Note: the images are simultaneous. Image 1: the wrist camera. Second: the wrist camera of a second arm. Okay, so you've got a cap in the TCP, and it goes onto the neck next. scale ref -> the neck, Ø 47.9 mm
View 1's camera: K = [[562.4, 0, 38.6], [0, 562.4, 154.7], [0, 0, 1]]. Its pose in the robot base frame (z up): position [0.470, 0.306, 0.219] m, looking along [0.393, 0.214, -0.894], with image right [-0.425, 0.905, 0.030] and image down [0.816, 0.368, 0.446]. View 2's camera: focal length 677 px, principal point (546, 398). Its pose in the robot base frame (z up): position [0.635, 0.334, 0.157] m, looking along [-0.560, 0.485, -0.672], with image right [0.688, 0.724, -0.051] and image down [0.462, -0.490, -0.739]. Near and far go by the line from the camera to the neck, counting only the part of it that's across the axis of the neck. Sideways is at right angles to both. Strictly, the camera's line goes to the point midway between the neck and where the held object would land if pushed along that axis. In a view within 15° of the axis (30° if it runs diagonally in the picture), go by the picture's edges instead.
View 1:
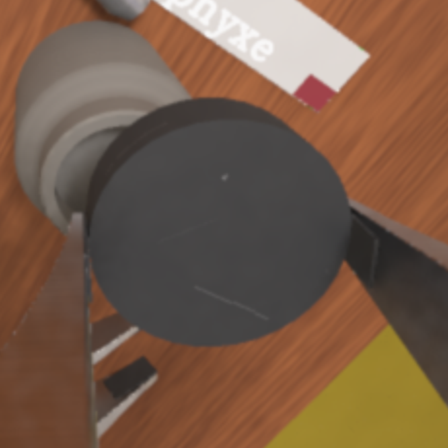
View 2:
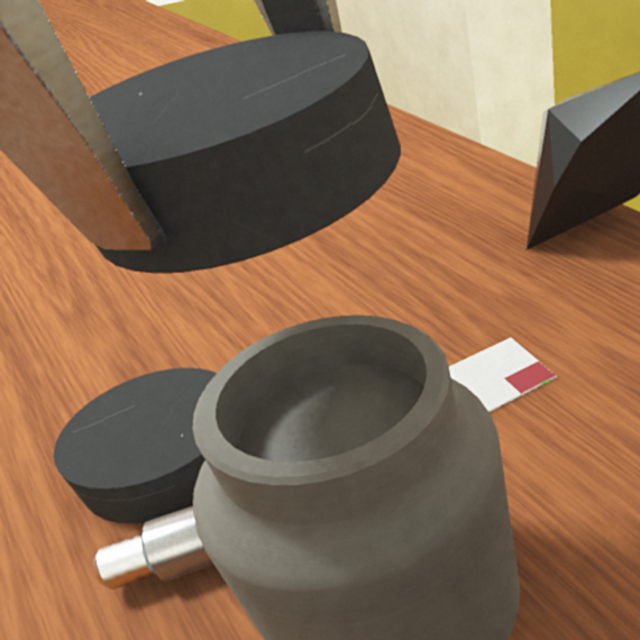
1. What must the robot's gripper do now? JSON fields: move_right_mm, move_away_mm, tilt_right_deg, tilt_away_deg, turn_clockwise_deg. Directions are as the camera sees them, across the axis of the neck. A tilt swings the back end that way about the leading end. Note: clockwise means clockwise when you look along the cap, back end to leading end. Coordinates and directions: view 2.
{"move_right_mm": -0.4, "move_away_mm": -18.0, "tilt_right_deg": 7, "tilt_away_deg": -1, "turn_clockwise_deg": 0}
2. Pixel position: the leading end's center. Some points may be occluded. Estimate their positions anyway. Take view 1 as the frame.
(199, 207)
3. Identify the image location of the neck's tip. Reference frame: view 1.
(120, 186)
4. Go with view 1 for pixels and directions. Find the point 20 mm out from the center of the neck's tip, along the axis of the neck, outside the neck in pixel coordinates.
(132, 224)
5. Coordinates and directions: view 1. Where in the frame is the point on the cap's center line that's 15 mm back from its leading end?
(215, 238)
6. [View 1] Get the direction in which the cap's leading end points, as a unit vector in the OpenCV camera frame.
[0.04, -0.36, 0.93]
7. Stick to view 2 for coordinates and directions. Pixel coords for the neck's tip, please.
(323, 385)
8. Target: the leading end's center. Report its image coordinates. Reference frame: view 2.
(254, 186)
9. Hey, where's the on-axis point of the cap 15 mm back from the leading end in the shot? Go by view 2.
(211, 100)
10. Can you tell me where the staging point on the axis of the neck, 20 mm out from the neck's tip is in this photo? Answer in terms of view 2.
(291, 297)
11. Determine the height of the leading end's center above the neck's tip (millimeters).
32.6 mm
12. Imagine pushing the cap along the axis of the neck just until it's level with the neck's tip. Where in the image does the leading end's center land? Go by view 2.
(307, 334)
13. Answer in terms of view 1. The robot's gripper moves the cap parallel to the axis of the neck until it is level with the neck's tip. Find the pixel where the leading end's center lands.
(167, 146)
